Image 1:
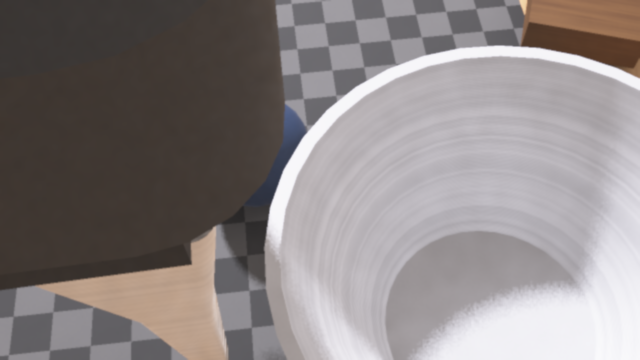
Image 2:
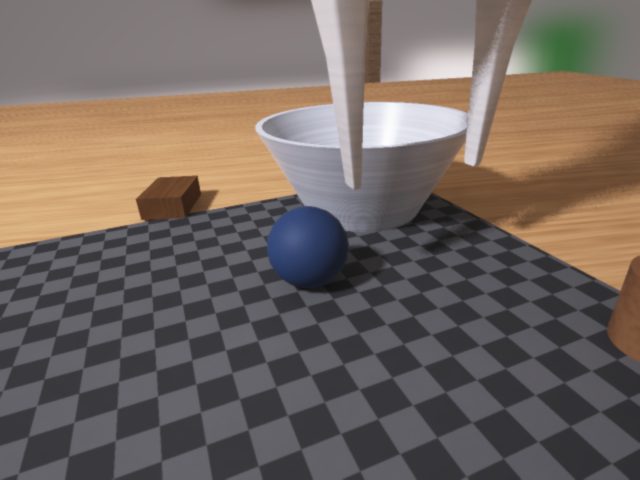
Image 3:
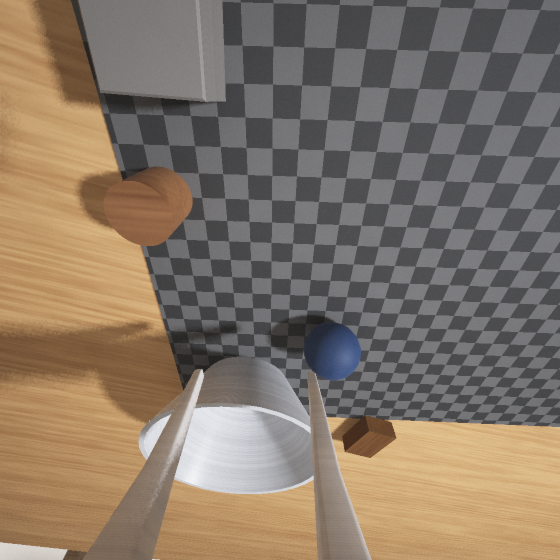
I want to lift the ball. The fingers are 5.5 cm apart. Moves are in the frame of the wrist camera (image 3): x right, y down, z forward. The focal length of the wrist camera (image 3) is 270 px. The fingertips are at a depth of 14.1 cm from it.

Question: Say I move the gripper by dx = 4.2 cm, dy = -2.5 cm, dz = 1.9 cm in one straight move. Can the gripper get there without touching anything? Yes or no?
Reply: Yes

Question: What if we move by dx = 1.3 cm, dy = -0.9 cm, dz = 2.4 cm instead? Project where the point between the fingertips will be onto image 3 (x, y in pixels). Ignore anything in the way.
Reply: (280, 344)
